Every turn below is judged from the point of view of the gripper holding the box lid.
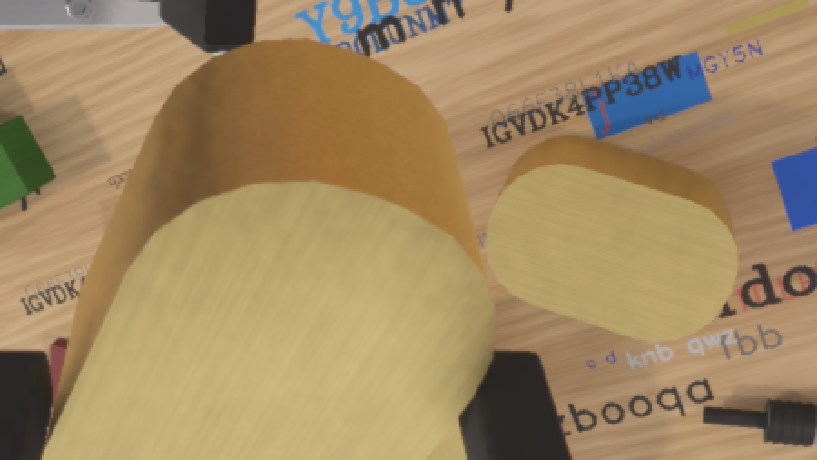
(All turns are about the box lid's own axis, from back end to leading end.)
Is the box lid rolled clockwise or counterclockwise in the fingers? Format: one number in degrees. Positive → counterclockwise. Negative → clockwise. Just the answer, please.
-24

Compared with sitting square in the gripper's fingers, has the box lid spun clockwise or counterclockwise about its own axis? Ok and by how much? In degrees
clockwise, 24°
